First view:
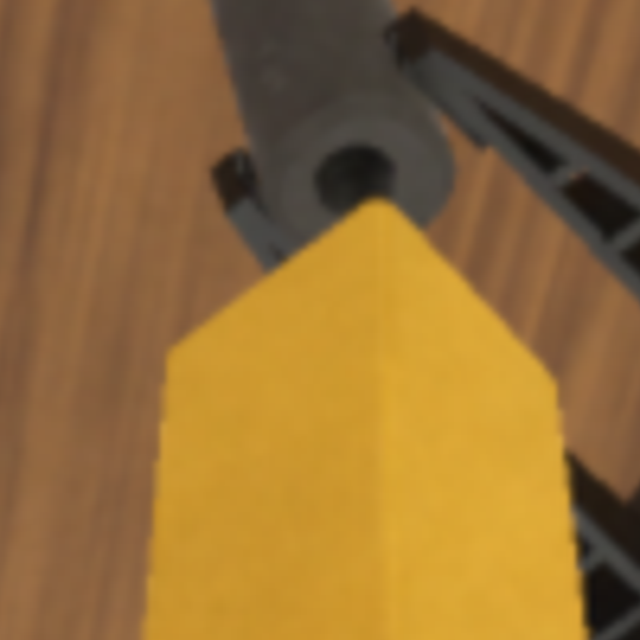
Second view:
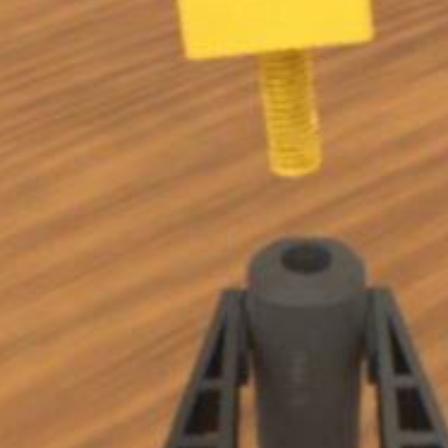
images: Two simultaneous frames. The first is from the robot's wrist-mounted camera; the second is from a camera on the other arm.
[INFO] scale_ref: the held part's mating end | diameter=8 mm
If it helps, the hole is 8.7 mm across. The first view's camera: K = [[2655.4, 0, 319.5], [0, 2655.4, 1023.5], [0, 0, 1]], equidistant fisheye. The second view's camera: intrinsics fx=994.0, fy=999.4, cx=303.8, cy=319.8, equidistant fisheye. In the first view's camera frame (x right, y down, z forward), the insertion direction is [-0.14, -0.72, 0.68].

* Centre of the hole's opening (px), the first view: [355, 181]
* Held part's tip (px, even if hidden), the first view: [359, 255]
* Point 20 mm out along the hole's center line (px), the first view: [388, 279]
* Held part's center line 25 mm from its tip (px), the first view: [362, 387]
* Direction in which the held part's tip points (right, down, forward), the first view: [0.00, -0.70, 0.71]
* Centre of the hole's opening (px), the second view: [306, 258]
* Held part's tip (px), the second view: [296, 166]
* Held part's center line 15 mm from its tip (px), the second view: [285, 74]
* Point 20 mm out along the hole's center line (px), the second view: [305, 149]
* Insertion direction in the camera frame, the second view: [0.01, 0.78, 0.62]
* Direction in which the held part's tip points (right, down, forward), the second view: [0.10, 0.85, 0.52]
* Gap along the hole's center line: 16.1 mm
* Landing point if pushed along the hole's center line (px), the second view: [298, 252]
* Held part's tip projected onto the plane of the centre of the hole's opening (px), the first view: [334, 178]
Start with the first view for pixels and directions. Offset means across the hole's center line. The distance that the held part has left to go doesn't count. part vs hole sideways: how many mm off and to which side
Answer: 1.9 mm, left
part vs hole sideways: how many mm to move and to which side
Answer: 1.9 mm, right
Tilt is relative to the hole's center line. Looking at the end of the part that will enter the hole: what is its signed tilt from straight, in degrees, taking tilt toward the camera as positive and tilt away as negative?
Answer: -4°
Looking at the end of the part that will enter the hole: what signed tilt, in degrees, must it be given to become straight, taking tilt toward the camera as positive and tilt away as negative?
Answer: 4°
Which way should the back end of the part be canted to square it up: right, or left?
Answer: It should be canted right.
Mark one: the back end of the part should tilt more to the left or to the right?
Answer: right
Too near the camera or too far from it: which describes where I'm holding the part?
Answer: Too near the camera.
